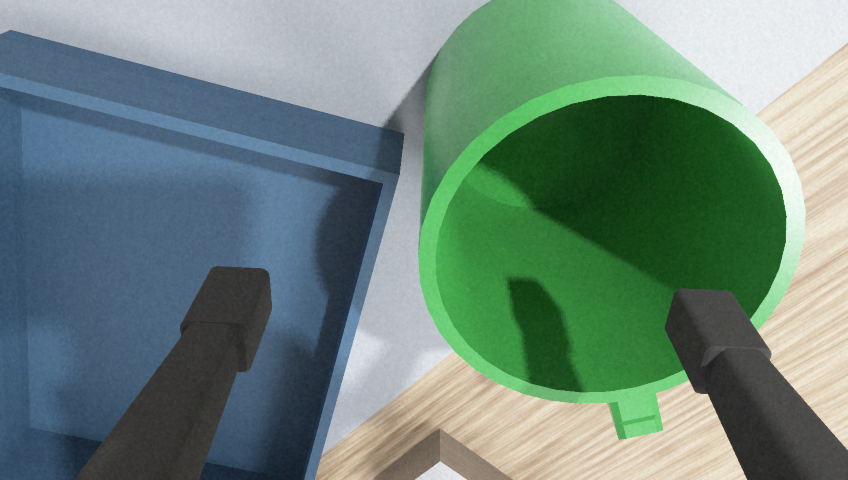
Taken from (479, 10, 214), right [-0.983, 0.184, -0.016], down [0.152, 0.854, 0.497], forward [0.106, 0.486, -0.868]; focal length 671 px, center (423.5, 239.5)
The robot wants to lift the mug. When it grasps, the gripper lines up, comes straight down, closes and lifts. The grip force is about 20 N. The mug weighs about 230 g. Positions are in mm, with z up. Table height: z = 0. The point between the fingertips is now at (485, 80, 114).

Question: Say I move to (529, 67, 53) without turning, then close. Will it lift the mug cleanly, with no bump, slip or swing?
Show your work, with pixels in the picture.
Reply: Open fingertips: (142, 139) and (422, 153)
Their height above the table: 53 mm
Way in: a finger hits the mug at (444, 218).
Answer: No
